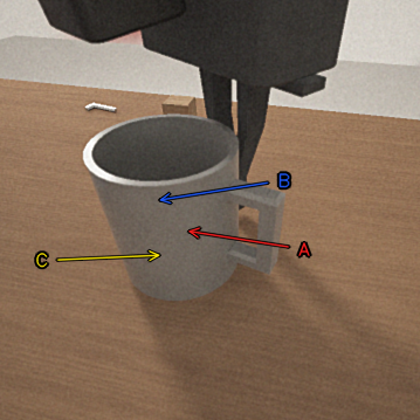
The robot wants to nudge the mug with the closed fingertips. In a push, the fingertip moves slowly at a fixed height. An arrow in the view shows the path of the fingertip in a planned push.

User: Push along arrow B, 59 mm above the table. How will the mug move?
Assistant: It slides, and turns clockwise by about 25° (seen from above).
